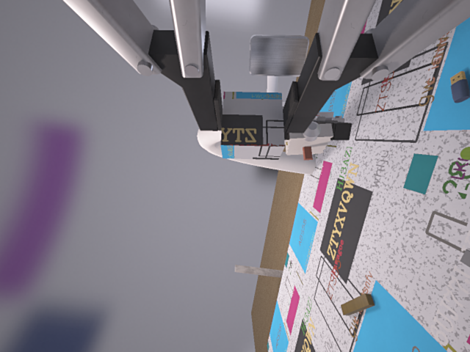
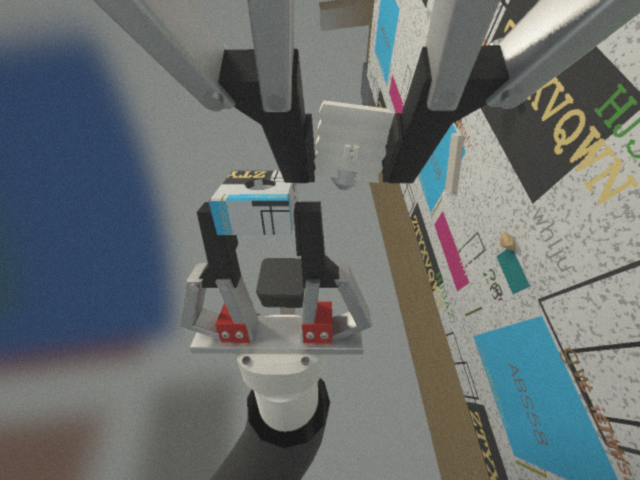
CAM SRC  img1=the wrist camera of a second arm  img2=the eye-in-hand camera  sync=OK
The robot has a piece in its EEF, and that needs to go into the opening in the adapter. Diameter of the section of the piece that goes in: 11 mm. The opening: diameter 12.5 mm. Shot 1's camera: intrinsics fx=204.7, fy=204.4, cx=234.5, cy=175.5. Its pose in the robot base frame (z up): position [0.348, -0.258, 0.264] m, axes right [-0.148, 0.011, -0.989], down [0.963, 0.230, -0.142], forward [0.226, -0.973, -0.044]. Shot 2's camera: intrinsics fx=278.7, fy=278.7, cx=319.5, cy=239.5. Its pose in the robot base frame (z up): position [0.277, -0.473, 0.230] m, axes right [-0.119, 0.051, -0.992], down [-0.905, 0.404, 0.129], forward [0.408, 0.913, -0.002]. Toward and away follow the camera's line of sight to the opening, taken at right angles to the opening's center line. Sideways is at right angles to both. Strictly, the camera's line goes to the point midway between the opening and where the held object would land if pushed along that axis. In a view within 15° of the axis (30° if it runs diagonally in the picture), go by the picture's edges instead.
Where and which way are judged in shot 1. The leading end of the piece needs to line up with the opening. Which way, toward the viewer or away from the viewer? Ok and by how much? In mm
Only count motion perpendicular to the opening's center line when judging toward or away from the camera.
18.0 mm toward
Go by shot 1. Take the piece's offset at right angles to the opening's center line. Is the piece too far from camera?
Yes
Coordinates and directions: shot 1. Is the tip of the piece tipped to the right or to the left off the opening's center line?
left
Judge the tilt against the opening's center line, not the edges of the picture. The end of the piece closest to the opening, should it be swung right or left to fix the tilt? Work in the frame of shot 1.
It should be swung right.
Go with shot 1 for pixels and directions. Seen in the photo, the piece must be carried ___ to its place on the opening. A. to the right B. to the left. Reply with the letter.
B
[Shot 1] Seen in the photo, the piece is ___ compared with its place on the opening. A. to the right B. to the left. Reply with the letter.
A
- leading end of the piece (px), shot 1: (312, 126)
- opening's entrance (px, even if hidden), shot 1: (253, 133)
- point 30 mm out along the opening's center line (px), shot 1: (250, 155)
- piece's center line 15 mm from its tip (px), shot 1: (307, 138)
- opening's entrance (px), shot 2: (260, 183)
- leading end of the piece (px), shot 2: (343, 187)
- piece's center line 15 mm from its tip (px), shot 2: (349, 149)
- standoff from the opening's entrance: 0.5 mm
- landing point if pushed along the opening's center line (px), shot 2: (343, 188)
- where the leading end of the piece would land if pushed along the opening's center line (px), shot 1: (312, 125)
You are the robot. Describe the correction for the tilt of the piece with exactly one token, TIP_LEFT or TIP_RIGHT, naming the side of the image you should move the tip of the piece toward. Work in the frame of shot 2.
TIP_RIGHT
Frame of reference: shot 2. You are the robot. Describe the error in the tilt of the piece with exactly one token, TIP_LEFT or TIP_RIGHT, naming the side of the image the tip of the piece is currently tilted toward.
TIP_LEFT
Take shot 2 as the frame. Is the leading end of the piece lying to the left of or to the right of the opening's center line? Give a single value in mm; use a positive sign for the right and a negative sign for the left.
33.5
